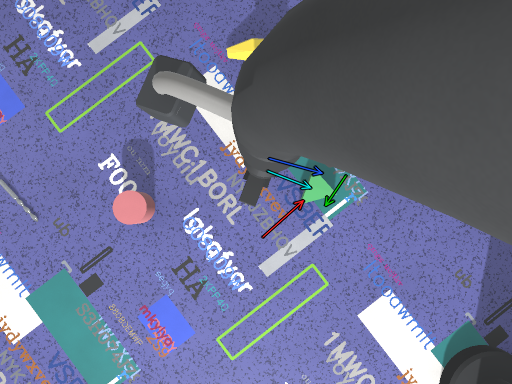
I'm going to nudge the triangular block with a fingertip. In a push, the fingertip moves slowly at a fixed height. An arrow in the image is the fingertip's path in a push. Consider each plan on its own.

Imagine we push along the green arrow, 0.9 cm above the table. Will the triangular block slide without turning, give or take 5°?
No

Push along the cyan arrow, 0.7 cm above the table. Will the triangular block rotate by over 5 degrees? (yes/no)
no
